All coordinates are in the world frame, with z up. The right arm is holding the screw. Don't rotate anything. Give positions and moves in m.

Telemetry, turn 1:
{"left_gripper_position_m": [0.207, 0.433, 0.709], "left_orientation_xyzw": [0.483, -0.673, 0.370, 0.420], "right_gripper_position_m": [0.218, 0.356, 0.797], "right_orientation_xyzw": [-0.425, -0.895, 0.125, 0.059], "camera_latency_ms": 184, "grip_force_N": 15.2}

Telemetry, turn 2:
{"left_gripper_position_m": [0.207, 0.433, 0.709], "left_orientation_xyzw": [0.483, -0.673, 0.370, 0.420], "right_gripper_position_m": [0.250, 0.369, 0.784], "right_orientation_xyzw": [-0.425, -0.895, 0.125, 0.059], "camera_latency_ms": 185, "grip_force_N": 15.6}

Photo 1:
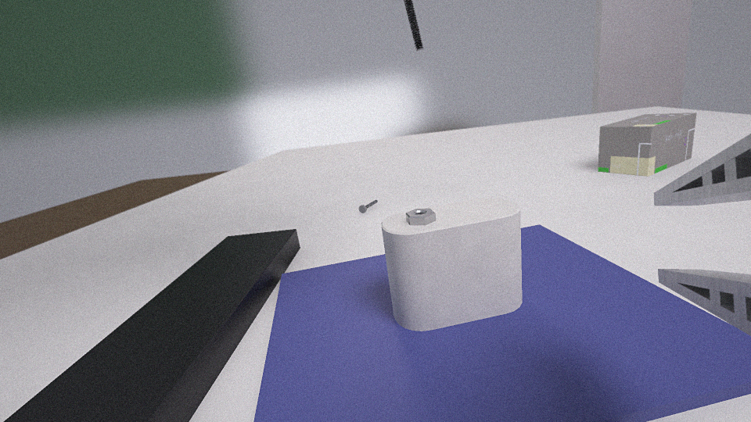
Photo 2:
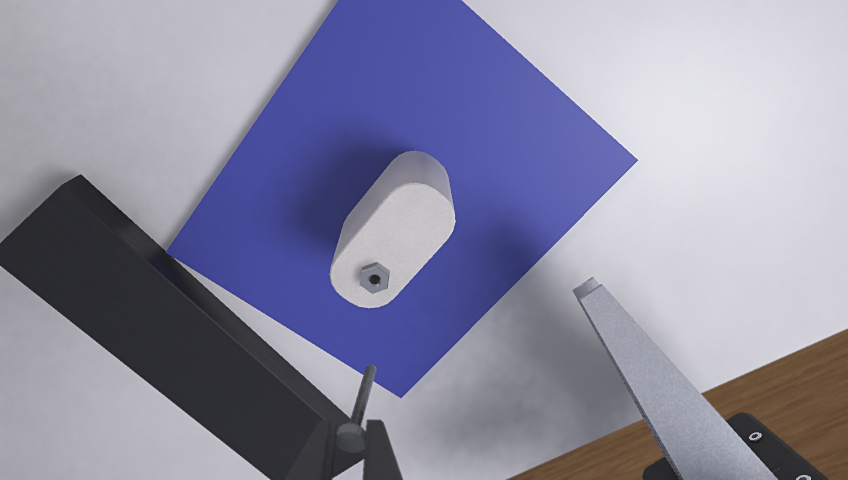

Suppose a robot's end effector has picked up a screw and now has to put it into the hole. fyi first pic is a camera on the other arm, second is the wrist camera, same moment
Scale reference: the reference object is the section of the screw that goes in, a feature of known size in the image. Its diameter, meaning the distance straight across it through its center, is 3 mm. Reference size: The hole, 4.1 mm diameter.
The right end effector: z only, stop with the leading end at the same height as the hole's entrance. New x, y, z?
[0.250, 0.369, 0.726]

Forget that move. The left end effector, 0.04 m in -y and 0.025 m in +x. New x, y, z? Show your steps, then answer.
Now at [0.207, 0.433, 0.709]
Move by [0.025, -0.040, 0.000]
x: 0.207 + 0.025 = 0.232
y: 0.433 - 0.040 = 0.393
z: 0.709 + 0.000 = 0.709
Answer: [0.232, 0.393, 0.709]

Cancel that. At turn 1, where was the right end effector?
[0.218, 0.356, 0.797]
